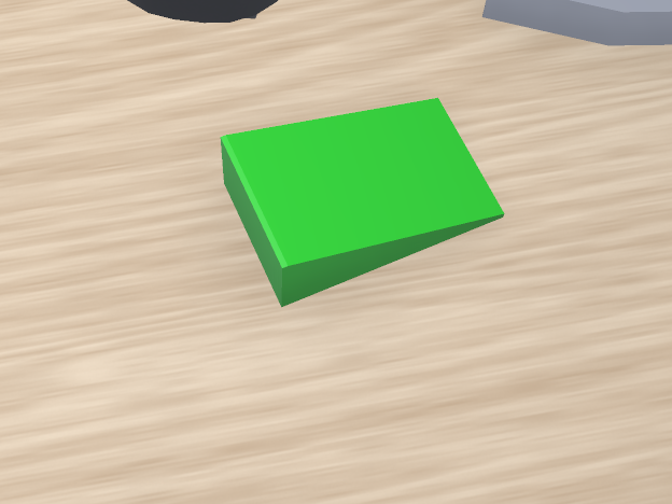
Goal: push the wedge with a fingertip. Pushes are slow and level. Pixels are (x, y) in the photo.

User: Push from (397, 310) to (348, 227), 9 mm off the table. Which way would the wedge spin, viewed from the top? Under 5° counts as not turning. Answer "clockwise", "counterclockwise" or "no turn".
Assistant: no turn
